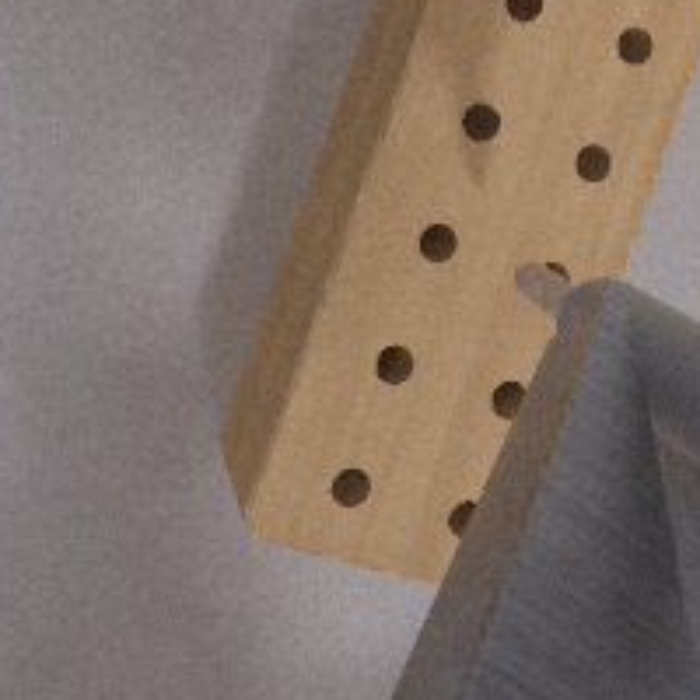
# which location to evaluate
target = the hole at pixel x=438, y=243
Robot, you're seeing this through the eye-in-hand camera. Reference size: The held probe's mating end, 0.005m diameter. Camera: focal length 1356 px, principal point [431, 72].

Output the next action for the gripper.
Shift the held probe 7.3 mm left and 1.5 mm up in the image. Then slide it straight in.
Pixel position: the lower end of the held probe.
[516, 269]
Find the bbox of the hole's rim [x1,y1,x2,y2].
[419, 223, 457, 263]
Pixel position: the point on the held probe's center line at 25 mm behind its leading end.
[579, 311]
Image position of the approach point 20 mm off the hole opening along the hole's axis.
[477, 268]
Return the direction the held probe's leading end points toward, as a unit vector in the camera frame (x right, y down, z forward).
[-0.25, -0.06, 0.97]
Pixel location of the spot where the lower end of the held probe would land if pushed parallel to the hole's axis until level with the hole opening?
[485, 251]
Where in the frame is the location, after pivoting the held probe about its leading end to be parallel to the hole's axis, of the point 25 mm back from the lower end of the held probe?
[580, 308]
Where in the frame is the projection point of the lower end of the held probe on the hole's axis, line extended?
[465, 261]
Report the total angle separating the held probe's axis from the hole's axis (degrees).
1
